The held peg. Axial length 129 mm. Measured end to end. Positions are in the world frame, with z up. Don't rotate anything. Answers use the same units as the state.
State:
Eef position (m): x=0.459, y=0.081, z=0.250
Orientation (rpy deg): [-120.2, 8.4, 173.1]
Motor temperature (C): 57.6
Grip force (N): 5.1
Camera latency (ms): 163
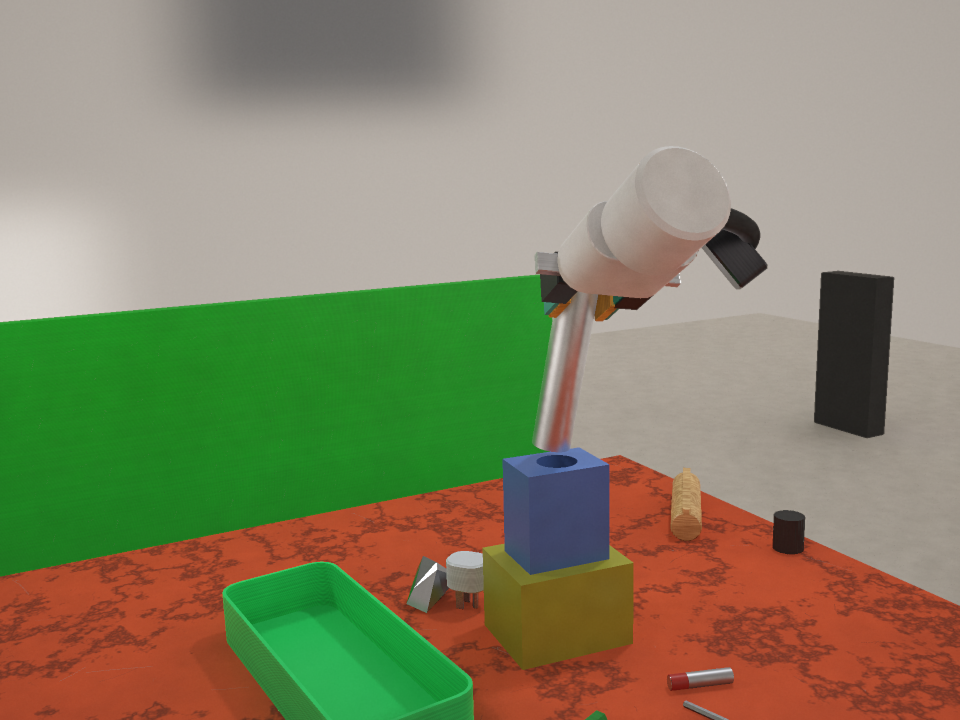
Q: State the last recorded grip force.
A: 5.1 N
